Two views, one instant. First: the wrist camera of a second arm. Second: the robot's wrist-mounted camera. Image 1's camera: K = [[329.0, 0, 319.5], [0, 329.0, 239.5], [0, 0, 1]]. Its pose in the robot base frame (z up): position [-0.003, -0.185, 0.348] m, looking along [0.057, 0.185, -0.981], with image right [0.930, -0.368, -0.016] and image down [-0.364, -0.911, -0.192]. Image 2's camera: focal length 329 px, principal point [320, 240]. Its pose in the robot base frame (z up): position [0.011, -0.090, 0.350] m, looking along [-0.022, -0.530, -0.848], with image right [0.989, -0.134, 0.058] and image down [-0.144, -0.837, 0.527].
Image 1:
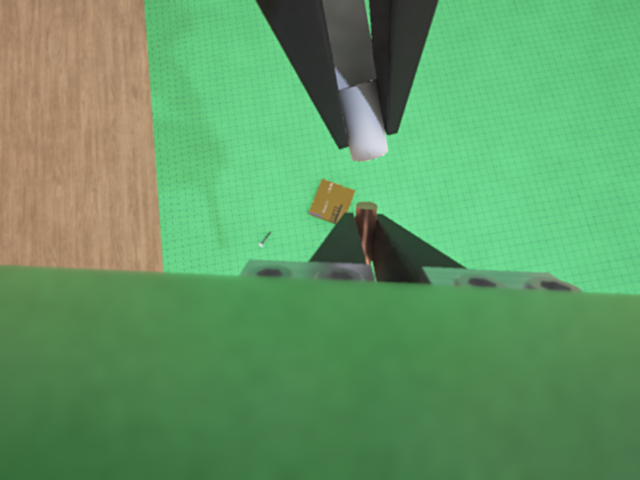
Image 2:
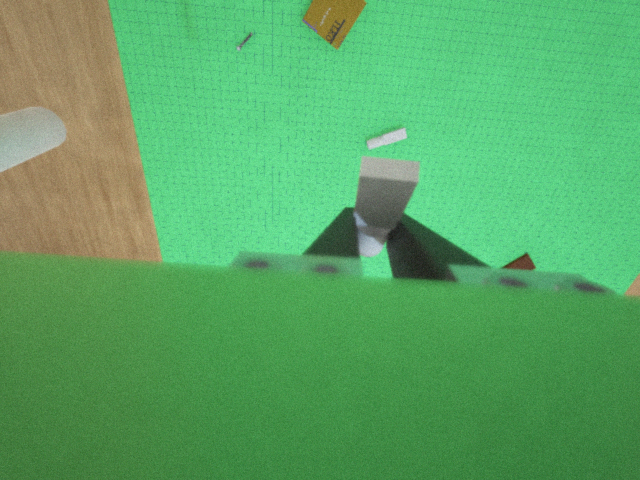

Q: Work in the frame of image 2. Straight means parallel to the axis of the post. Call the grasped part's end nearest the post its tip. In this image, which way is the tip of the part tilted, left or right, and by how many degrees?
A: Right, 17 degrees

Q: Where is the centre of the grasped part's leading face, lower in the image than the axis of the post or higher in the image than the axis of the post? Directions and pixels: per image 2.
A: higher

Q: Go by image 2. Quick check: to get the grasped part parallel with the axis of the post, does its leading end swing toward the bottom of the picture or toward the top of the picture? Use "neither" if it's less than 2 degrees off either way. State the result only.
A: neither

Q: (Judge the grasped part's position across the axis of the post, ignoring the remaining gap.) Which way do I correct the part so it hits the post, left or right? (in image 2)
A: left

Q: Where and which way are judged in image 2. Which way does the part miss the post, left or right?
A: right

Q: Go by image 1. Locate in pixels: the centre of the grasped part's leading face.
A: [369, 155]

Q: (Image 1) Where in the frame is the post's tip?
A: [366, 205]

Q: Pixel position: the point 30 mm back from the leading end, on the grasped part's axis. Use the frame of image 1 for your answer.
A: [345, 38]

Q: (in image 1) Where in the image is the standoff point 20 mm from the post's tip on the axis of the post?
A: [373, 129]

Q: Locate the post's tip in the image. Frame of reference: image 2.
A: [350, 282]

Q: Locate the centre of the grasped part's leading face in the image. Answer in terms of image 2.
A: [367, 241]

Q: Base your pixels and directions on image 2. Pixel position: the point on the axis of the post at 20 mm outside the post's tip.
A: [373, 269]

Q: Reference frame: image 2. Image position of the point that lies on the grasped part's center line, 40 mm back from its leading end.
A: [385, 181]

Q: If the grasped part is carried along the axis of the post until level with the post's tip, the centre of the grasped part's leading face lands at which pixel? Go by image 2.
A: [356, 250]

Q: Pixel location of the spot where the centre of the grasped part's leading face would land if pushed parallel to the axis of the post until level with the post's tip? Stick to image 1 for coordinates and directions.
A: [366, 190]
